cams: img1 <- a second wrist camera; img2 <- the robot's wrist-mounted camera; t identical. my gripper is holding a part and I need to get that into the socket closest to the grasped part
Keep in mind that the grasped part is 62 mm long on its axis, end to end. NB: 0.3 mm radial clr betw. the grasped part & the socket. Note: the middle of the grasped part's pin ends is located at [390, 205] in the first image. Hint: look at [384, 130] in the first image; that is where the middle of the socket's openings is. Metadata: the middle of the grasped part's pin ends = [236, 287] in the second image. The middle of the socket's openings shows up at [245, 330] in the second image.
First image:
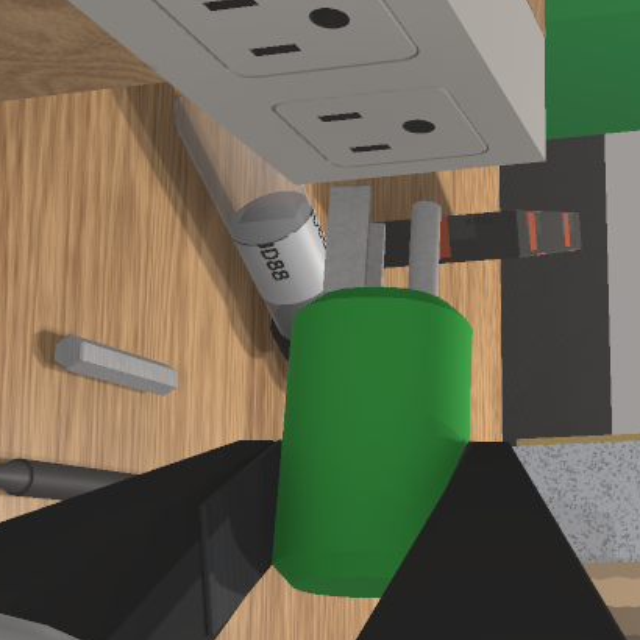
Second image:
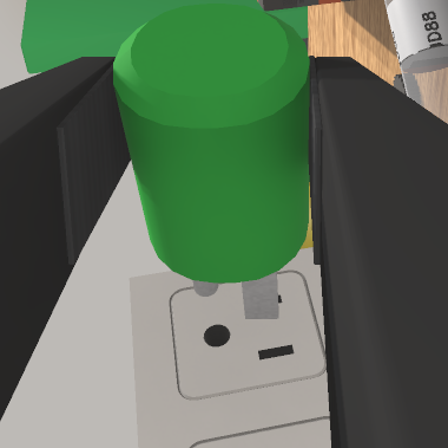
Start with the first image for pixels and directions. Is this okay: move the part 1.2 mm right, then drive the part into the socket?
No. That move goes the wrong way. Tilt the part's rear end 7.3 degrees away from the camera, pivoting on its leading end. Turn it 11.3 degrees counterclockwise, as seen from its rear end. Shift the part 1.2 mm left. Then push it straight in.
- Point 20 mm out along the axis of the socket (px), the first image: [382, 246]
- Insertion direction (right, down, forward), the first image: [-0.01, -0.98, 0.19]
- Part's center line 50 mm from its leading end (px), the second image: [216, 109]
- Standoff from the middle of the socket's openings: 12.8 mm
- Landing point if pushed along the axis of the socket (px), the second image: [240, 327]
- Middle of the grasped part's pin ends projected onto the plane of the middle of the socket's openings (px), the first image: [392, 131]

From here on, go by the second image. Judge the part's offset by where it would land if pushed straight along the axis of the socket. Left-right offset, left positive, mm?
1.0 mm

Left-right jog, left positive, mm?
-1.0 mm
